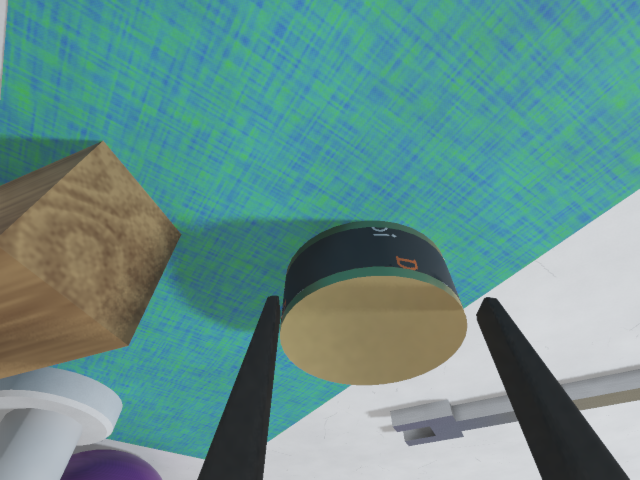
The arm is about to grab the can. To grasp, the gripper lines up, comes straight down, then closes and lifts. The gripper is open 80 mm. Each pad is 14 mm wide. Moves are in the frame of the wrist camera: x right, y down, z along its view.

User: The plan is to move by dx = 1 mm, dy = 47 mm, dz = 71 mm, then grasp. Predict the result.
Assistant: The fingers miss it, and close on air.

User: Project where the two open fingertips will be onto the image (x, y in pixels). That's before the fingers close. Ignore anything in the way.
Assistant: (294, 361) and (427, 362)
